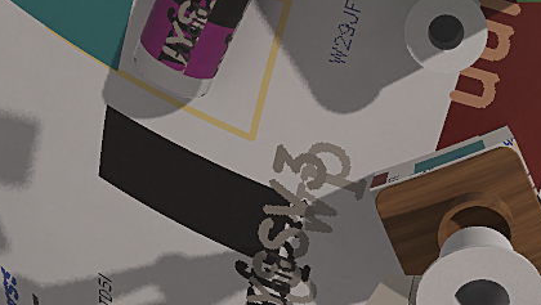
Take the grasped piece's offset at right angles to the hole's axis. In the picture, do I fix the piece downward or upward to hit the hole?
Fix it upward in the picture.
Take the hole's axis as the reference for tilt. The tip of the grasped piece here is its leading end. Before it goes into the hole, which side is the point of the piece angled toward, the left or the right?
It's angled toward the left.
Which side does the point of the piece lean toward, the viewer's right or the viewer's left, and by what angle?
The viewer's left, 2°
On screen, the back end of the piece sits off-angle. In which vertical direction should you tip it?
Up
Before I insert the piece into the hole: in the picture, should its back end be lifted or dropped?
Lifted
